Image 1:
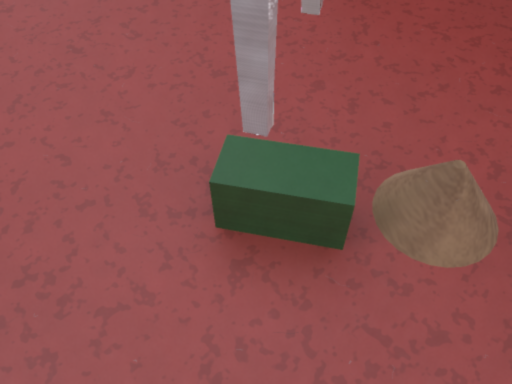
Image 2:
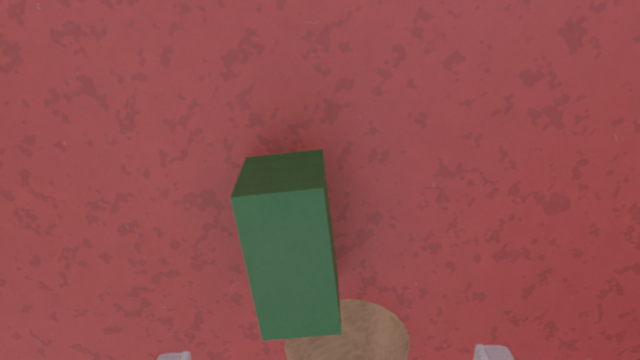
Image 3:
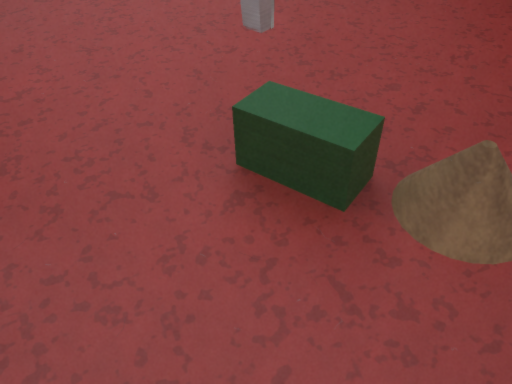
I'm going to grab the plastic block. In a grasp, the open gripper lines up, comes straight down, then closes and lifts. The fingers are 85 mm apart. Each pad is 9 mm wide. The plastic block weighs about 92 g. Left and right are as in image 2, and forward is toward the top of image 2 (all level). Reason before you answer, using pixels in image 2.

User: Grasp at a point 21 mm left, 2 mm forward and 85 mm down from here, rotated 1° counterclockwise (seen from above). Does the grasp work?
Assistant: Open fingertips: (193, 217) and (374, 208)
Their height above the table: 6 mm
Way in: clear.
The fingers overlap it by 34 mm from their tips.
Width at the pads: 35 mm
Once gripped, the pads press on it head-on.
Weight: about 92 g
Center of mass: (292, 244), 8 mm horizontally from the middle of where it's gripped
The pads can hold that.
Answer: Yes
